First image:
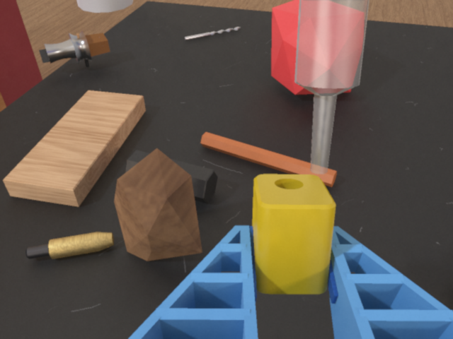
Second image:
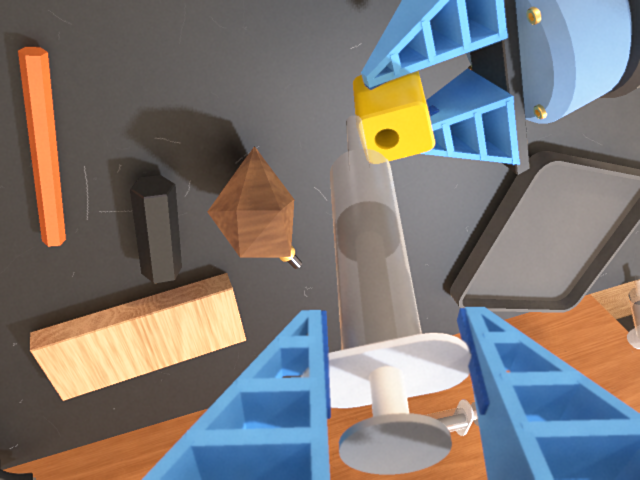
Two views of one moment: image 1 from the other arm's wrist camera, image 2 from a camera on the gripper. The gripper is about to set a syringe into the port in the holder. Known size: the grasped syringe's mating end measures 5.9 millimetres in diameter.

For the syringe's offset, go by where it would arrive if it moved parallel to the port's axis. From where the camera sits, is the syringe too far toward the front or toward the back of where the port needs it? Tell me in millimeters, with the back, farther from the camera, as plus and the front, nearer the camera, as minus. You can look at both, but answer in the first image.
+9.7 mm
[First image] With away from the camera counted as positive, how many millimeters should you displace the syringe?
-9.7 mm
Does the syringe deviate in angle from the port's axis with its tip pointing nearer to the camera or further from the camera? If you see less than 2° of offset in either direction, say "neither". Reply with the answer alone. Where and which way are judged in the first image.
neither
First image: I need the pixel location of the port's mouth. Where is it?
(288, 183)
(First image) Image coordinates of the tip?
(318, 171)
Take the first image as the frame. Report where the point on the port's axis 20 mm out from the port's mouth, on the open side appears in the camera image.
(293, 109)
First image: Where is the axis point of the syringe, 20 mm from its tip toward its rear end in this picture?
(324, 101)
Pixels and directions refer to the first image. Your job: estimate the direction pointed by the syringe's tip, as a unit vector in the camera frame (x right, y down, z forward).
[0.00, 0.93, 0.37]
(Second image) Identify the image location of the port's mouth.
(386, 139)
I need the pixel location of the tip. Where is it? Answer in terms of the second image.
(353, 121)
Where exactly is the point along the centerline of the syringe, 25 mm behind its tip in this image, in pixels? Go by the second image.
(360, 173)
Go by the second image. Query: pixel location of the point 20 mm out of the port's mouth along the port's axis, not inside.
(392, 179)
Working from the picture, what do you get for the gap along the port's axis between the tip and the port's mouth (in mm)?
0.7
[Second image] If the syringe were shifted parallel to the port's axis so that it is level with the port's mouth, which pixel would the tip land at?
(353, 120)
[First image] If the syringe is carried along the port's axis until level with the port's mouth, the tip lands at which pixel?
(318, 173)
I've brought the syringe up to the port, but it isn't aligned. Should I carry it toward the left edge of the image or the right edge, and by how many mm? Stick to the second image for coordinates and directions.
The right edge, 9.3 mm
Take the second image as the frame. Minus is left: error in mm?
-9.3 mm
